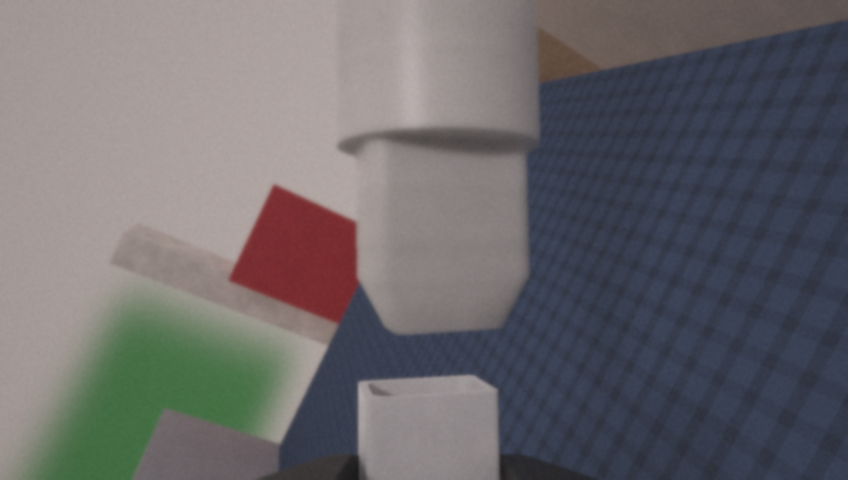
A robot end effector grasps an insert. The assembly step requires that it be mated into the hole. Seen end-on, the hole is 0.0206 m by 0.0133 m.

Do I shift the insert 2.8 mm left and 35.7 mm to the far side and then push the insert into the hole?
Not yet. Tilt the insert's tail end 3° to the far side, pivoting on its tip. Turn it 4° clockwise, as seen from its tail end. Then make that move, and slide it straight in.
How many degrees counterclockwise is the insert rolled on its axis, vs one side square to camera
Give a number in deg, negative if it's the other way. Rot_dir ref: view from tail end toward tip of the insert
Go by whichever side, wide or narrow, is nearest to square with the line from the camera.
18
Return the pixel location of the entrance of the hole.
x=424, y=386
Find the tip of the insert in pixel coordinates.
x=442, y=326
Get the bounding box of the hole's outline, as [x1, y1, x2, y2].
[366, 376, 488, 397]
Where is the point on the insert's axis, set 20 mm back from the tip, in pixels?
x=439, y=164
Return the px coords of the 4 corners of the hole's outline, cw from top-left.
x=366, y=382, x=467, y=376, x=488, y=390, x=373, y=397
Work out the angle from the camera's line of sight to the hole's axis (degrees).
79°
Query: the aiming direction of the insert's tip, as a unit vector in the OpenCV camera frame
[0.02, 1.00, -0.03]
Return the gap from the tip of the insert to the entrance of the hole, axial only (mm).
14.4 mm
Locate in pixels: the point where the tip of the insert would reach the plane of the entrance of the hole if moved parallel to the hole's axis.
x=444, y=446
